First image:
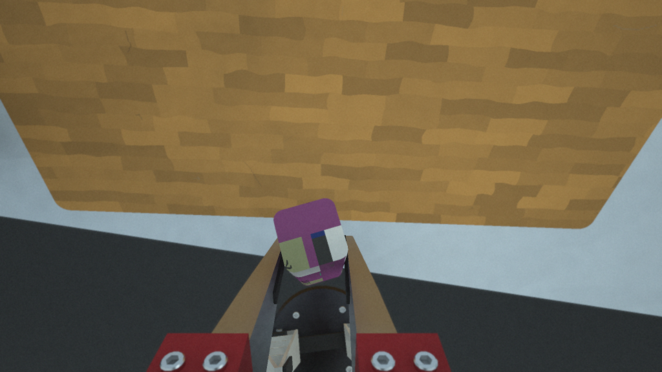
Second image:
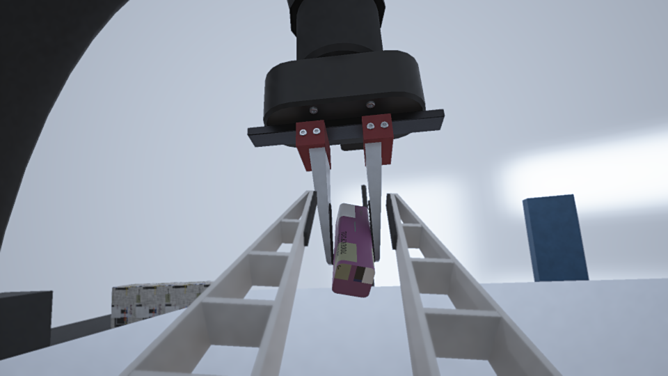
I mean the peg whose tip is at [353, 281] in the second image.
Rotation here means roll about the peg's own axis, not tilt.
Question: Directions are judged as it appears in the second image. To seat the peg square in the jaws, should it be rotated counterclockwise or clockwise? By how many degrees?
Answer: Counterclockwise, 16.4°

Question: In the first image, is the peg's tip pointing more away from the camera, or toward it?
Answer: Away

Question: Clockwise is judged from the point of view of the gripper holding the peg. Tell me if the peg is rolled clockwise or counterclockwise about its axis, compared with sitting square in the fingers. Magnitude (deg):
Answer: Counterclockwise, 16.4°
